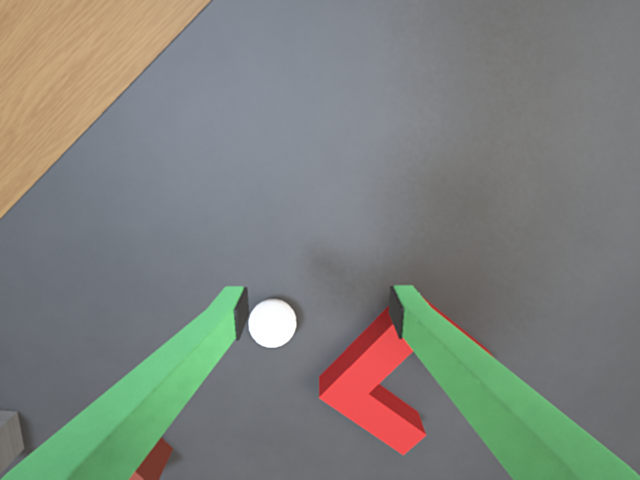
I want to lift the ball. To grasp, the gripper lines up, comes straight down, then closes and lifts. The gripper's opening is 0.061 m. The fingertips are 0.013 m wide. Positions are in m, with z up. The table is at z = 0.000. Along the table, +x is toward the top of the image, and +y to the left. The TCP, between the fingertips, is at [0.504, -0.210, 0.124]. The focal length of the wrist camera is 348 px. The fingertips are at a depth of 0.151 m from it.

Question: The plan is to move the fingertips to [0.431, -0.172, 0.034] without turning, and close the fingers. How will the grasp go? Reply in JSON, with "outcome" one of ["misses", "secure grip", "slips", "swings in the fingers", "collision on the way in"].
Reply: {"outcome": "slips"}
